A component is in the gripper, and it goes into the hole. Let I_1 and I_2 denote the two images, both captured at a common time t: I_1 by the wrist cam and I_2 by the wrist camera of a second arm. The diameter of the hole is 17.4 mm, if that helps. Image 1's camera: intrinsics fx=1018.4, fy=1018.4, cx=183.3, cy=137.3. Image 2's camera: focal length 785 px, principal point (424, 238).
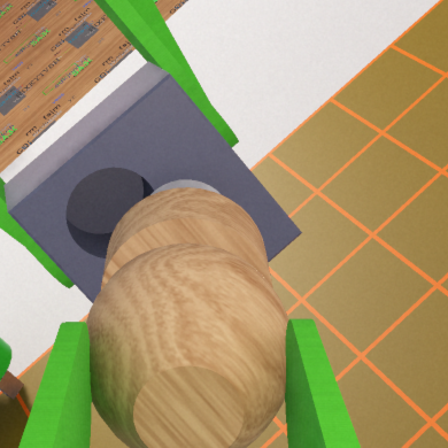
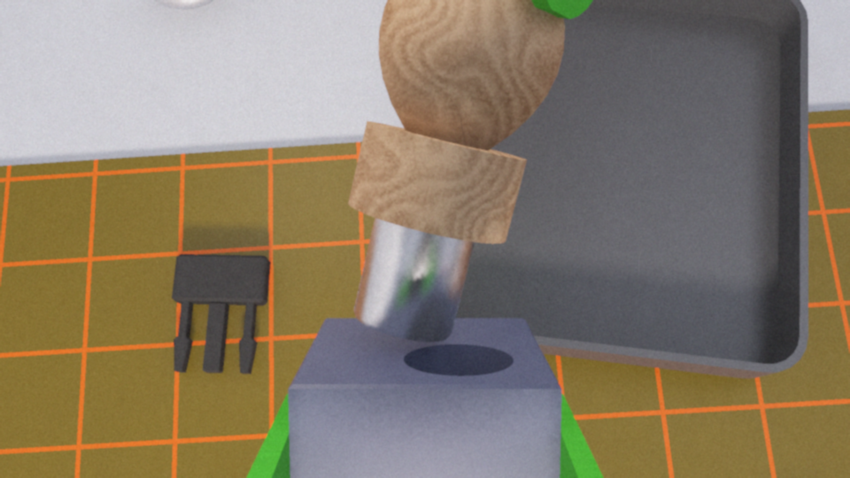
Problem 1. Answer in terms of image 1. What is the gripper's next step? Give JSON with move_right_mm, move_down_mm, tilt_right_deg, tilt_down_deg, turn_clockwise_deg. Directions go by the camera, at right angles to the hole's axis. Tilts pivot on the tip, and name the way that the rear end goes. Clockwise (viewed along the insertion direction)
{"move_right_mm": -13.1, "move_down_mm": -1.4, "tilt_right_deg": 11, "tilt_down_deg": -8, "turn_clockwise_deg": 0}
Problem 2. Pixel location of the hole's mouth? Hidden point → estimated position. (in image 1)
(113, 213)
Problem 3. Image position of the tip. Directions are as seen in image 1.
(185, 221)
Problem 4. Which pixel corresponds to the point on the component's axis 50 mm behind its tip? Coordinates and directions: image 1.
(187, 358)
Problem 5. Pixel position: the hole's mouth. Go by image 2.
(458, 359)
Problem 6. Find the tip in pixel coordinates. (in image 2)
(402, 324)
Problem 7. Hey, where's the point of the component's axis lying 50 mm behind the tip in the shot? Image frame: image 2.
(473, 28)
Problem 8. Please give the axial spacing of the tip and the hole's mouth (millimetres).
3.2 mm
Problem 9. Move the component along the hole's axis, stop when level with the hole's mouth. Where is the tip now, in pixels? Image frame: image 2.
(402, 343)
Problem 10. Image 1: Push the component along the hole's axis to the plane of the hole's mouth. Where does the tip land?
(182, 217)
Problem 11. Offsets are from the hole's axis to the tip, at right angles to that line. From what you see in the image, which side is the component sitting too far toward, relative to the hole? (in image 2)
The left
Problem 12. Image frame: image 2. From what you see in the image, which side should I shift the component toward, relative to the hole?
The right
